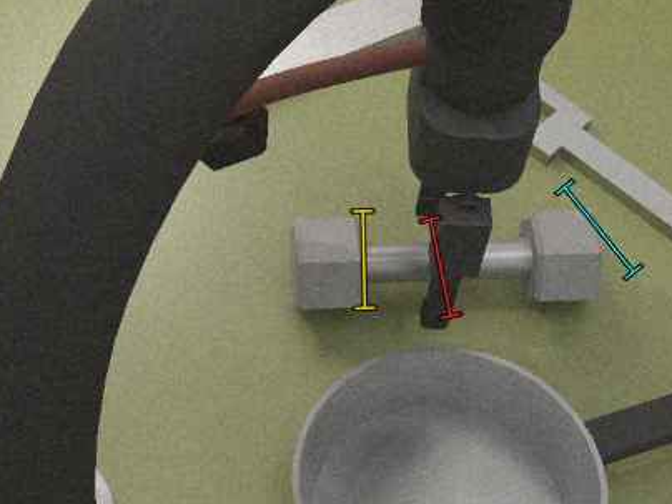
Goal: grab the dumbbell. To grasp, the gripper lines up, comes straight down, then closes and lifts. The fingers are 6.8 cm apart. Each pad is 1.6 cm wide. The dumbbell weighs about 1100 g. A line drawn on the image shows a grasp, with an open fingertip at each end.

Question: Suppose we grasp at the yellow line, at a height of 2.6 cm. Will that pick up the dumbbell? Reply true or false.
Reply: false
